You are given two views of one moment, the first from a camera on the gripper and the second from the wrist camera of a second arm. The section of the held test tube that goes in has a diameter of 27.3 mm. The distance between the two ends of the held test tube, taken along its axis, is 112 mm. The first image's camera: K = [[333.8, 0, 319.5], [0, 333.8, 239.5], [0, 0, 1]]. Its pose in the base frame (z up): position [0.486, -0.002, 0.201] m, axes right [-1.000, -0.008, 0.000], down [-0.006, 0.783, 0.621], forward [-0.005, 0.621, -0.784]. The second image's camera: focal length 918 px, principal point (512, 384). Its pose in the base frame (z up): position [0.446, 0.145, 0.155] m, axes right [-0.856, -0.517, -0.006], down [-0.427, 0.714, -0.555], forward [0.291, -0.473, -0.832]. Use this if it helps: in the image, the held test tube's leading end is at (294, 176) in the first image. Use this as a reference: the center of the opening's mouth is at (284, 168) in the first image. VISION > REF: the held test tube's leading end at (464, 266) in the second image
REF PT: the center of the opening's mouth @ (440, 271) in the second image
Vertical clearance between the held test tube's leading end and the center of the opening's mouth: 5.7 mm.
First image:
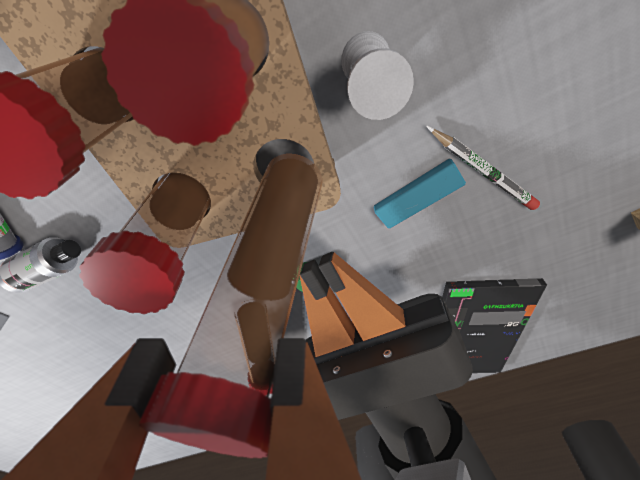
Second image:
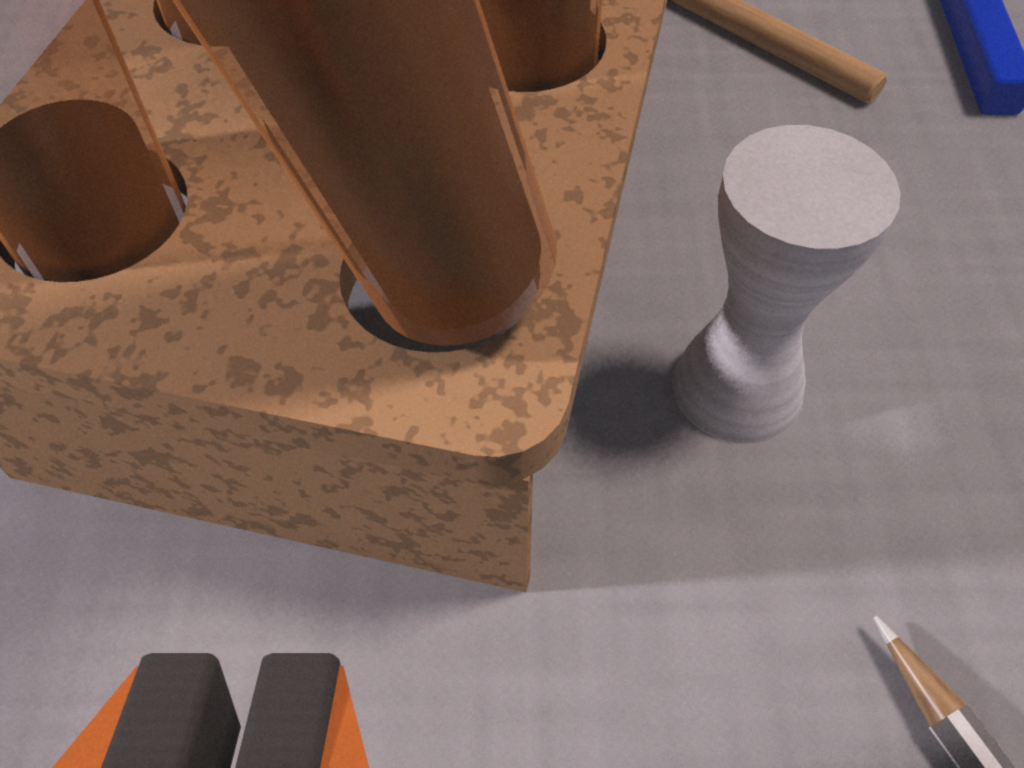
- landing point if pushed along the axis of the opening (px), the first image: (295, 171)
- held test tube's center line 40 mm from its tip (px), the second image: (357, 45)
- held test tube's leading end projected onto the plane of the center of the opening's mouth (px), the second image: (466, 292)
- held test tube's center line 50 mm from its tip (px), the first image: (267, 257)
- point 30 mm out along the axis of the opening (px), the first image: (278, 200)
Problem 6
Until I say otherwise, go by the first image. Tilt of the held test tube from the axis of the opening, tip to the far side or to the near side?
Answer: near side
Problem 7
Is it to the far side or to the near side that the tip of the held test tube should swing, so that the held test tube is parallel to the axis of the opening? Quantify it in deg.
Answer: far side, 12°
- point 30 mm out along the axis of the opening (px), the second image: (422, 110)
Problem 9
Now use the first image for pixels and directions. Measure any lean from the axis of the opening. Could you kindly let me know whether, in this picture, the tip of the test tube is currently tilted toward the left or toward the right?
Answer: The tip is tilted toward the right.
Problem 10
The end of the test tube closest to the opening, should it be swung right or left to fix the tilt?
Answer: It should be swung left.
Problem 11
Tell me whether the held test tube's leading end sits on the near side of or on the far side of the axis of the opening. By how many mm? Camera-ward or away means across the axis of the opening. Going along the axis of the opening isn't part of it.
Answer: 0 mm
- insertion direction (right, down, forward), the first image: [0.00, -0.62, 0.78]
